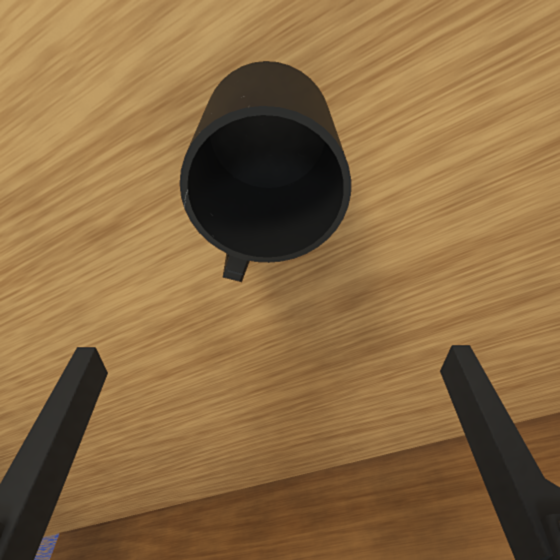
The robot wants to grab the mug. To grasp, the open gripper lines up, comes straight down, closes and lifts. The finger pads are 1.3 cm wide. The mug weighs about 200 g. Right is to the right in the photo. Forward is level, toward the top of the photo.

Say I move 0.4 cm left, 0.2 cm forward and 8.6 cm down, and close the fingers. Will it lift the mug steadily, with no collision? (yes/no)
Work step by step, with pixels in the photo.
Open fingertips: [154, 208] and [375, 208]
Their height above the table: 8.6 cm
Way in: clear.
Between the pads: nothing. They close 0.4 cm short of it.
Answer: no

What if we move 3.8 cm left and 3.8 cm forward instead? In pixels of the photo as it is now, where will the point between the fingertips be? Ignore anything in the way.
[109, 259]

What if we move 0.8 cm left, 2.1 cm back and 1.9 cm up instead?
[250, 458]

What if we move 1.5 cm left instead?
[223, 360]

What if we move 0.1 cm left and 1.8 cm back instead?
[273, 394]

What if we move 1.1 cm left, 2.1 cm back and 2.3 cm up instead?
[237, 471]

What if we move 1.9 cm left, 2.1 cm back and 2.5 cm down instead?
[226, 343]

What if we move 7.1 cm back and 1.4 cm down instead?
[276, 434]

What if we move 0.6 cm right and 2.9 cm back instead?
[294, 411]
